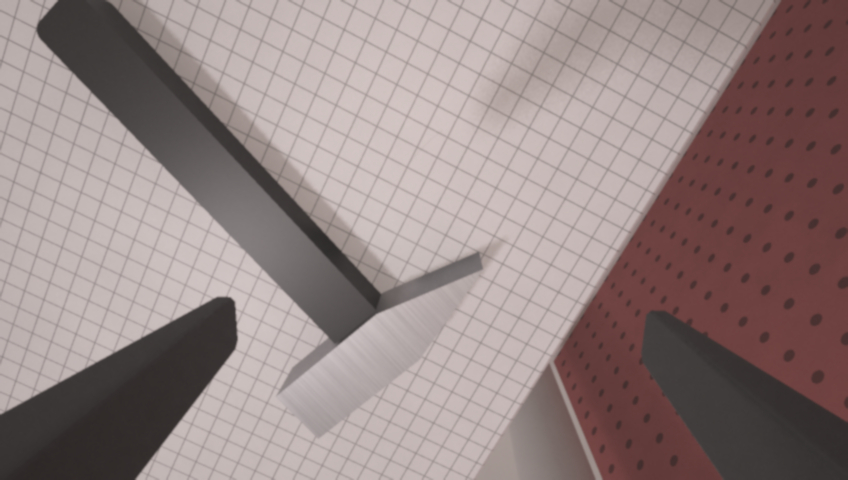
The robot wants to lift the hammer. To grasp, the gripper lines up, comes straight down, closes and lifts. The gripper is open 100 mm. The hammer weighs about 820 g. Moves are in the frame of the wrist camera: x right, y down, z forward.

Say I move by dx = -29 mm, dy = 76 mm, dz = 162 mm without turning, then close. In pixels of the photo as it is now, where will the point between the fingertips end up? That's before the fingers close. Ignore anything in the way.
(376, 419)

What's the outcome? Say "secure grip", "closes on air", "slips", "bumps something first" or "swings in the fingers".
slips

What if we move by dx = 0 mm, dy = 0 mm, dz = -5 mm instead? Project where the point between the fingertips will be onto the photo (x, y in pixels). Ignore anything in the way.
(438, 331)

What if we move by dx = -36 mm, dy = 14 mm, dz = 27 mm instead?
(315, 359)
